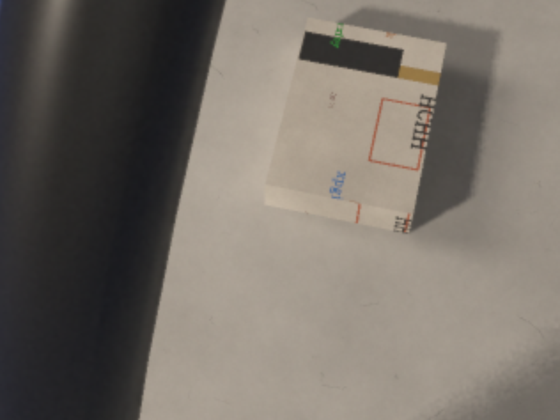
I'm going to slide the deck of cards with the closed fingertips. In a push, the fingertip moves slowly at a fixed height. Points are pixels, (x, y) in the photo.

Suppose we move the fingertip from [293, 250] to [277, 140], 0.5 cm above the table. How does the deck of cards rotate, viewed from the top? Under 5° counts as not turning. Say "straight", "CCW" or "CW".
CW
